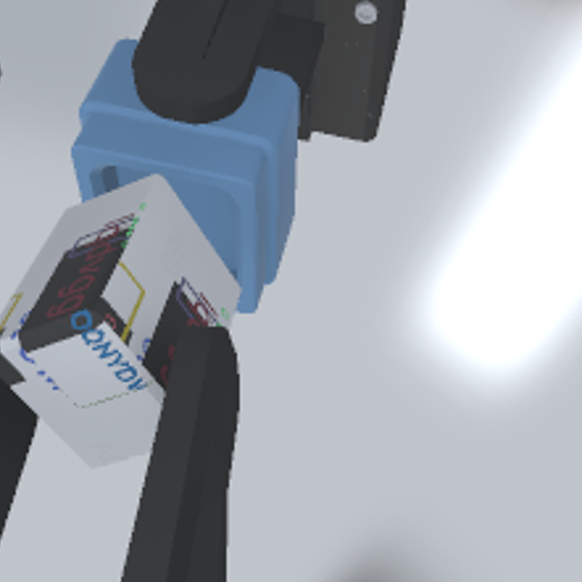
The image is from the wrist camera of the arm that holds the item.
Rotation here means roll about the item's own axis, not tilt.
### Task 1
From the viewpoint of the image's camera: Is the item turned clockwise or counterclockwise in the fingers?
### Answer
counterclockwise
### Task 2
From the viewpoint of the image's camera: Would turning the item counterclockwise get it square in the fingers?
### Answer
no
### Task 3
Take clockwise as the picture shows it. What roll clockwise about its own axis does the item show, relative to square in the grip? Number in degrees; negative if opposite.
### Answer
-21
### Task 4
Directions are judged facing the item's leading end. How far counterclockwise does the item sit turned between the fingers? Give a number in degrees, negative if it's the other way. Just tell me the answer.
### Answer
-21
